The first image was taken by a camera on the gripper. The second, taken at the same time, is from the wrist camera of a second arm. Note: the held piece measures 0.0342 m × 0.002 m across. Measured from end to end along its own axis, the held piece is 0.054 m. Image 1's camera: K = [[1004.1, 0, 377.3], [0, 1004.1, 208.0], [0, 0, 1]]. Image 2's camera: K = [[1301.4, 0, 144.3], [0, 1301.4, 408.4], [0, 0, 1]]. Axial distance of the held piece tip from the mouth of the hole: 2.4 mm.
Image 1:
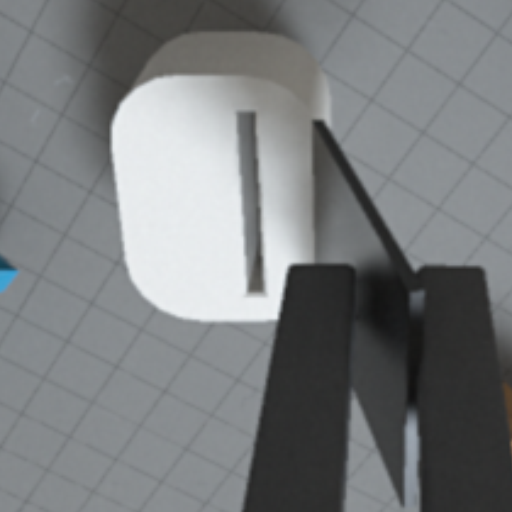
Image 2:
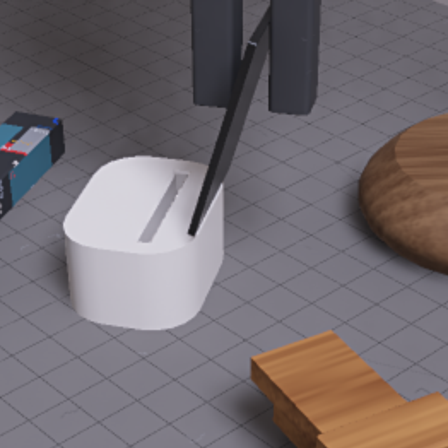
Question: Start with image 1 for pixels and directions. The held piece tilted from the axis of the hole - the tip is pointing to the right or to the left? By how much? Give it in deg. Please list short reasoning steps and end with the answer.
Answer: Tip at (319, 212)
50 mm back along its center line: (404, 389)
If it were straight, that would be at (292, 396)
The difference has a component of 108.9 px to the right
At about 7.82 px/mm, that's 108.9 / 7.82 = 13.9 mm
Its tail end leans asin(13.9 / 50) = 16° that way, so its tip points to the left
So: Left, 16°
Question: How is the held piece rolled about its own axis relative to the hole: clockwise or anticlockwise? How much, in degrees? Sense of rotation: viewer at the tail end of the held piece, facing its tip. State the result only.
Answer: 0°
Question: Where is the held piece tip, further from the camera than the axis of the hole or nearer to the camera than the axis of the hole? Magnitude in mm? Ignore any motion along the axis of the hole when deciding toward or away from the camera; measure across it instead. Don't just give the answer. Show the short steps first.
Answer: Image 1: tip at (319, 212), hole at (250, 207)
Image 2: tip at (208, 201), hole at (163, 205)
Let g be the gap along the axis, d the offset away from image 1's camera, and s the offset to the right in image 1
s ≈ 11.7 mm
In image 1 it looks -2.3 mm out along the axis: 0.48 g + 0.88 d - 0.06 s = -2.3
In image 2 it looks 0.5 mm out along the axis: 0.86 g - 0.44 d - 0.26 s = 0.5
Solving: g = 2.5 mm, d = -3.2 mm
So: Nearer, 3.2 mm
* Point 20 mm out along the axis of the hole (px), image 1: (233, 267)
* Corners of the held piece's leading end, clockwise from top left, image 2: (221, 167), (228, 170), (194, 237), (186, 234)
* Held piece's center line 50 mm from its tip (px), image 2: (265, 26)
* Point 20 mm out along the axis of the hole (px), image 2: (160, 135)
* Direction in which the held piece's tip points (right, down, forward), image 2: [-0.23, 0.69, 0.68]
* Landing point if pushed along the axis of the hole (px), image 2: (208, 209)
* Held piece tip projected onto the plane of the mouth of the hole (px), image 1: (320, 205)
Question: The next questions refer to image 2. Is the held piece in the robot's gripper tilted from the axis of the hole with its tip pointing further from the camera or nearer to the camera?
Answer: Further
